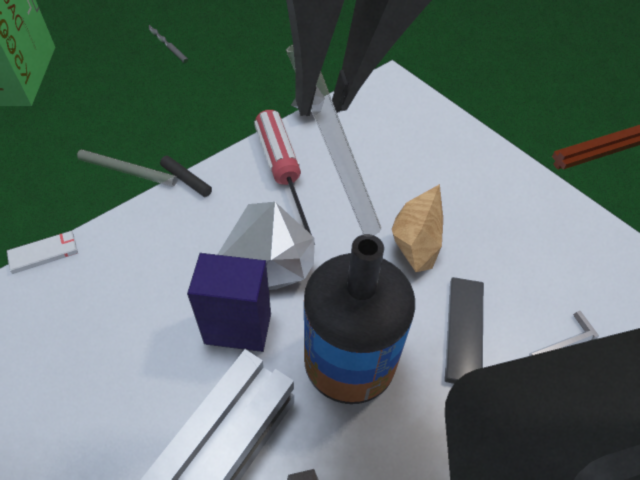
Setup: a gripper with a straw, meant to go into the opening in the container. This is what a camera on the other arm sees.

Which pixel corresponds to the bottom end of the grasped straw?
(371, 230)
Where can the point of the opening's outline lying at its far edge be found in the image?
(369, 239)
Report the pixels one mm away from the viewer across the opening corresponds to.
2.0
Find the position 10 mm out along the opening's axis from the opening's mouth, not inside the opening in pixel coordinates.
(370, 232)
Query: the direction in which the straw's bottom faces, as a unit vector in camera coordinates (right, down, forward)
[0.36, 0.75, 0.55]
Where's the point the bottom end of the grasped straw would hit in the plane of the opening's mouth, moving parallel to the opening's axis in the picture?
(368, 250)
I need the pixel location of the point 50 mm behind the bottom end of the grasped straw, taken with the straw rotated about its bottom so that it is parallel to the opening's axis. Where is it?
(387, 132)
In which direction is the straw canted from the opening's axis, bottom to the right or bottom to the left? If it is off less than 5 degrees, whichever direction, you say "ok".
right
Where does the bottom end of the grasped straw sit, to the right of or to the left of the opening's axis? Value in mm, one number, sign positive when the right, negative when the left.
0
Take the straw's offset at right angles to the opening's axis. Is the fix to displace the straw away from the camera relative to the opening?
Yes
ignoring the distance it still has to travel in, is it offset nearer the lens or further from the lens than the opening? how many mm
nearer the lens, 2 mm
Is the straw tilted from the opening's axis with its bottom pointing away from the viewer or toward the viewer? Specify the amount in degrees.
toward, 14 degrees
